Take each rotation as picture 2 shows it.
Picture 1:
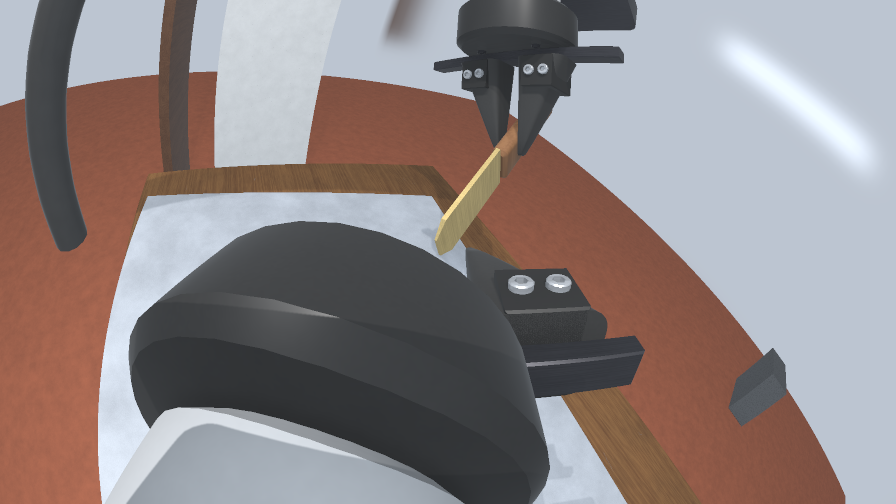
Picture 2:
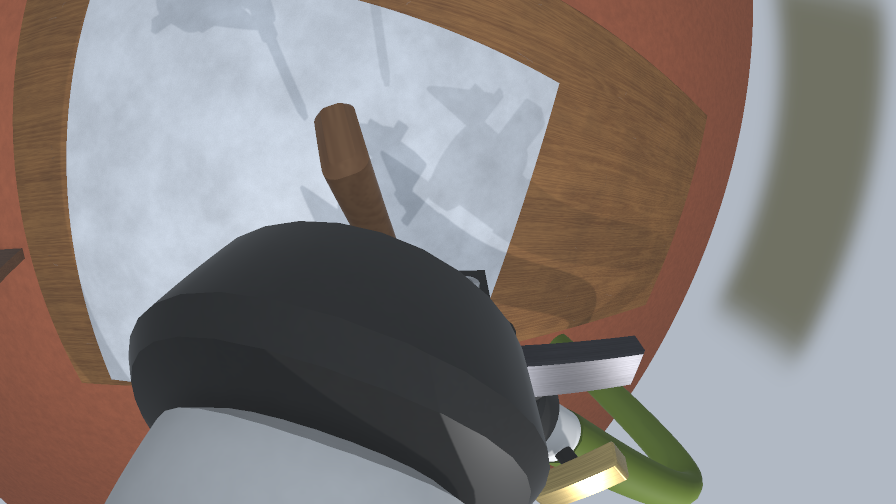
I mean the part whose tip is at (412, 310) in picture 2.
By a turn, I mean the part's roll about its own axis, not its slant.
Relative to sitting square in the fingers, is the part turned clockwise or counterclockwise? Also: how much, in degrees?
counterclockwise, 19.9°
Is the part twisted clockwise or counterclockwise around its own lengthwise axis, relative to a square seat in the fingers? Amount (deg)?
counterclockwise, 19.9°
